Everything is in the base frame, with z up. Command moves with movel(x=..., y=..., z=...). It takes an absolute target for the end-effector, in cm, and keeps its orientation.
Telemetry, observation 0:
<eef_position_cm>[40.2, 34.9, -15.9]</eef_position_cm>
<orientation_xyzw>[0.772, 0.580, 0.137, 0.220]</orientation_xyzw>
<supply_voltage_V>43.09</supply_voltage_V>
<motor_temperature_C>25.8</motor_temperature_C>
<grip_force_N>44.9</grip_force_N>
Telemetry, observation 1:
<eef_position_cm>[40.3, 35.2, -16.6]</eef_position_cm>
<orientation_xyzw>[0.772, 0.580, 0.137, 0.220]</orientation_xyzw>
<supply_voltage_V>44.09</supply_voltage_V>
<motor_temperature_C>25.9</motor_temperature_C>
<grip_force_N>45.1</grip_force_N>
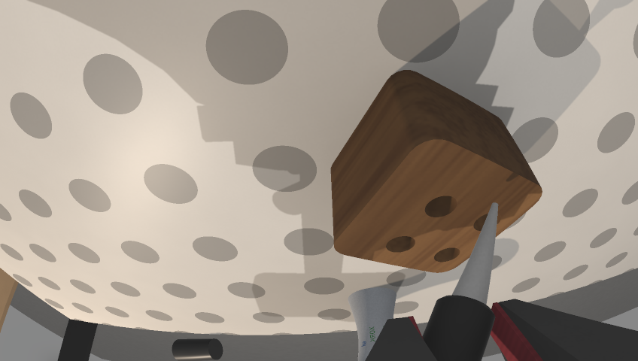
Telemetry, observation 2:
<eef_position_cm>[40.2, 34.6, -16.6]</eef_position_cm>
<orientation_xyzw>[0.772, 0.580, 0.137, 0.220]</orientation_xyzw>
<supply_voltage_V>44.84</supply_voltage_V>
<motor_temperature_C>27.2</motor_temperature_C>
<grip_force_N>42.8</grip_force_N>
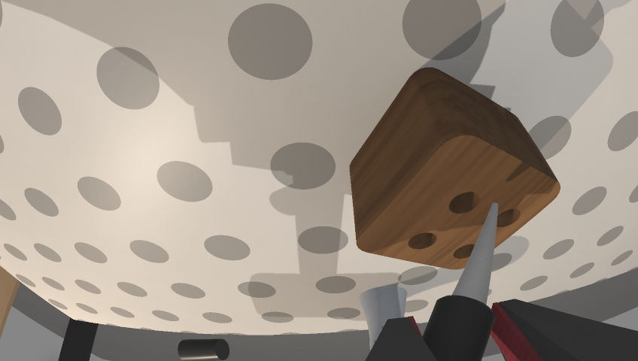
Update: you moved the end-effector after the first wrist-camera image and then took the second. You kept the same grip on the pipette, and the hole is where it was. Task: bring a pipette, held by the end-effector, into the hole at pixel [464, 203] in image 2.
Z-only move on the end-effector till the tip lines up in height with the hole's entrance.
movel(x=40.2, y=34.6, z=-17.1)
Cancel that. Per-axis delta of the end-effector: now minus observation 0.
[0.0, -0.3, -0.7]
